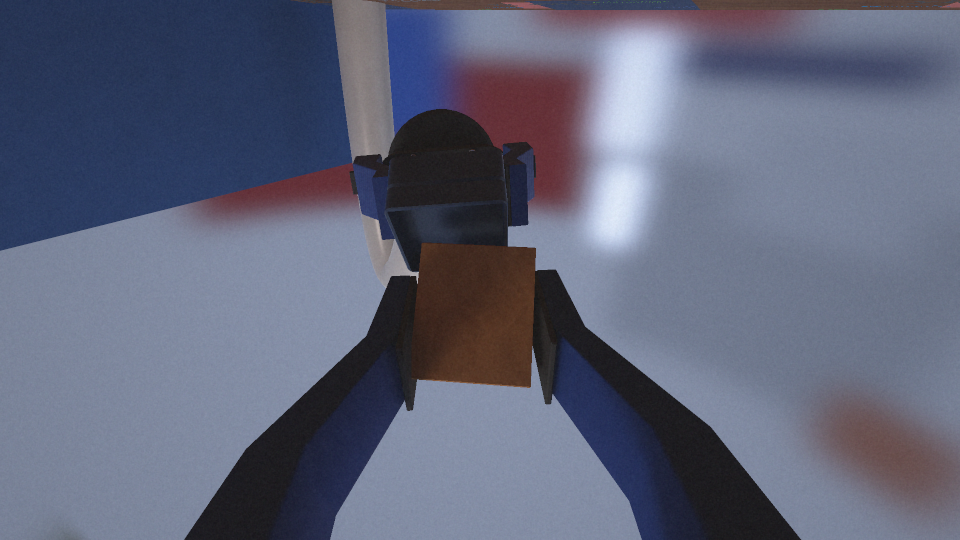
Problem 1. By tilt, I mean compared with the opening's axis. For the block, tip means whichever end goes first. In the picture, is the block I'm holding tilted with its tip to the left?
No
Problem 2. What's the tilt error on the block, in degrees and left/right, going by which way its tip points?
6° right
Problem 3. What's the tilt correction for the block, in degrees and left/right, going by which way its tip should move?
6° left
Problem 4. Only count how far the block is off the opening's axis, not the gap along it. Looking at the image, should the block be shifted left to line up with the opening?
Yes
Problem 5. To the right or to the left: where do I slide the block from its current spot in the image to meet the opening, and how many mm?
To the left, 9.8 mm
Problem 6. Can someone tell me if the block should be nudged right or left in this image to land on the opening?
It should be nudged left.
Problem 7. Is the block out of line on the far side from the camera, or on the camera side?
On the camera side, 1.2 mm.
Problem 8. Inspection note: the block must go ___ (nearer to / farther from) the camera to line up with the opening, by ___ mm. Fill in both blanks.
Farther from, 1.2 mm
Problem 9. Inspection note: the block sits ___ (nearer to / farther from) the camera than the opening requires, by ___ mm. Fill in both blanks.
Nearer to, 1.2 mm
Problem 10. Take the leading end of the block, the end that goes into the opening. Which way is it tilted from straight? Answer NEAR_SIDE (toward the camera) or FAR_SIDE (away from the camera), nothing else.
NEAR_SIDE
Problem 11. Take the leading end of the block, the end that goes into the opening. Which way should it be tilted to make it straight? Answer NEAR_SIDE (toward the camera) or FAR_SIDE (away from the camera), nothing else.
FAR_SIDE
